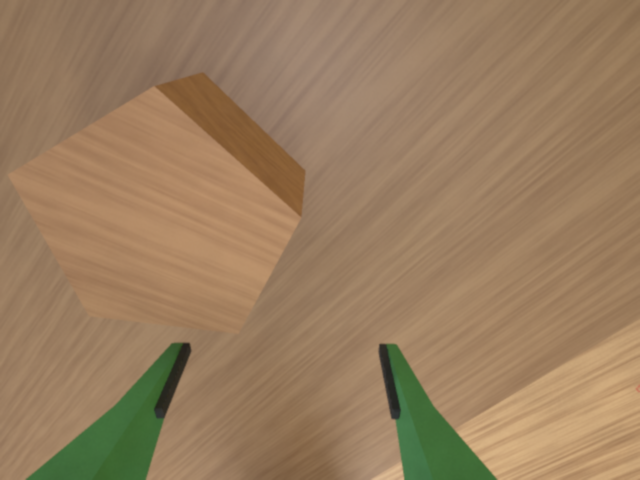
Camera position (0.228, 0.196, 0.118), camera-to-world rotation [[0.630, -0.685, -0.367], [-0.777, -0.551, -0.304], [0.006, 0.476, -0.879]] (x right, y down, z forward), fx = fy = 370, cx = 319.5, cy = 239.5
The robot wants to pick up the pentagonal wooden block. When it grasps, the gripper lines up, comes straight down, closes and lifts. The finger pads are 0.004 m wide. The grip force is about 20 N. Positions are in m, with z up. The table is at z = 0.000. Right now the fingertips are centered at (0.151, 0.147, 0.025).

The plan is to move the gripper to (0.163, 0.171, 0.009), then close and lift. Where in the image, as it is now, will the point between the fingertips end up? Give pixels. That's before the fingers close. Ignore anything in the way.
(254, 259)

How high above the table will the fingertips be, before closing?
0.009 m

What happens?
A finger hits the pentagonal wooden block on the way in.
